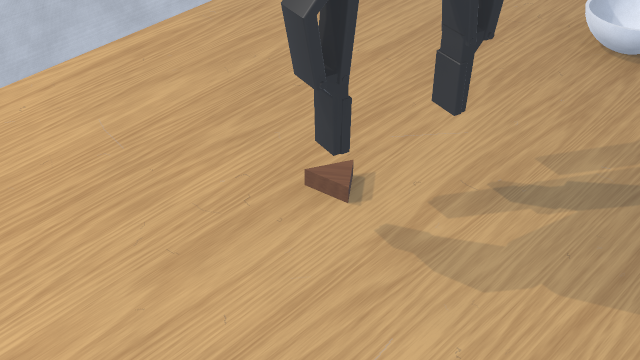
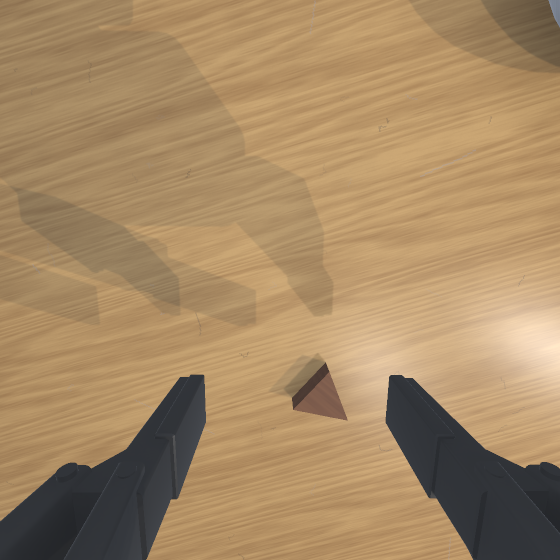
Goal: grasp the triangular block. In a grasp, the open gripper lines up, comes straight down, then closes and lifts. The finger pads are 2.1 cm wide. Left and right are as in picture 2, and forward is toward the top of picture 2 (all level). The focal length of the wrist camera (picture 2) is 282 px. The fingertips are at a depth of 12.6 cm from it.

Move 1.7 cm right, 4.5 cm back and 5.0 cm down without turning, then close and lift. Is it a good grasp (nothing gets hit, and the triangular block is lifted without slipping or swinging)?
Yes

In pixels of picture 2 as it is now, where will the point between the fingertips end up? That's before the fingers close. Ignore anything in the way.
(316, 416)

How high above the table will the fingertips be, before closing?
0.8 cm
